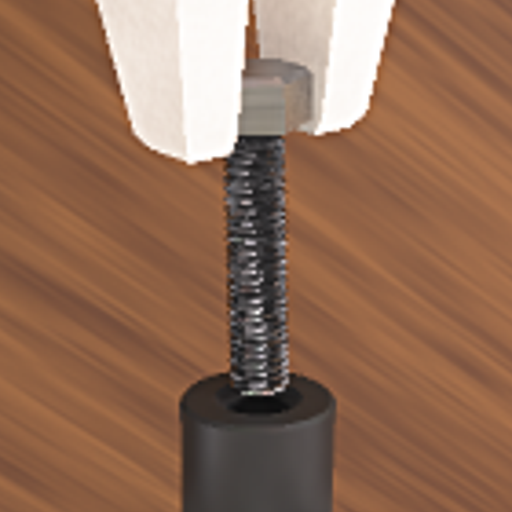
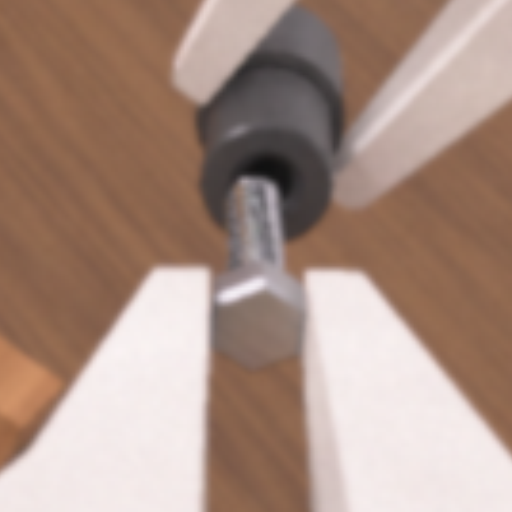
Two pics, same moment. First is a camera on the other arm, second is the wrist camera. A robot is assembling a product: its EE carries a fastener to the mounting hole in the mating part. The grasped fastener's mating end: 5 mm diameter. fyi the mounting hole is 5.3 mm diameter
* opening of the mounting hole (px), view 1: (258, 396)
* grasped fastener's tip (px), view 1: (259, 385)
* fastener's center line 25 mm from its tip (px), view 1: (252, 80)
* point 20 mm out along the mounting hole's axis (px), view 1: (261, 153)
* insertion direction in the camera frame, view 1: [0.00, 0.88, 0.47]
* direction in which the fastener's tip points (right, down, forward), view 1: [0.03, 0.87, 0.49]
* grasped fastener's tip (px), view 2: (253, 200)
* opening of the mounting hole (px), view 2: (266, 186)
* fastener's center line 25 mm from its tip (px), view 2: (257, 324)
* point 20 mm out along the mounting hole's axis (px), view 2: (260, 280)
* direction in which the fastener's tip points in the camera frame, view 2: [0.02, -0.44, 0.90]
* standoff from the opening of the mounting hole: 0.2 mm
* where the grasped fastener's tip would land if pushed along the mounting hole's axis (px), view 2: (253, 199)
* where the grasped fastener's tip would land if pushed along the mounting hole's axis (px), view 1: (259, 388)
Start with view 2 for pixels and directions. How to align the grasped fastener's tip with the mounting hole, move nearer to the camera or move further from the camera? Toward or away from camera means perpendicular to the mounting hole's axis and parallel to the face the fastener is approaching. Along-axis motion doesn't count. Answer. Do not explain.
nearer
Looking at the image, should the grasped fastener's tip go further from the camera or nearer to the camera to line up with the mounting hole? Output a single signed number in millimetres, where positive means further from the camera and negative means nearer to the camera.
-1.4
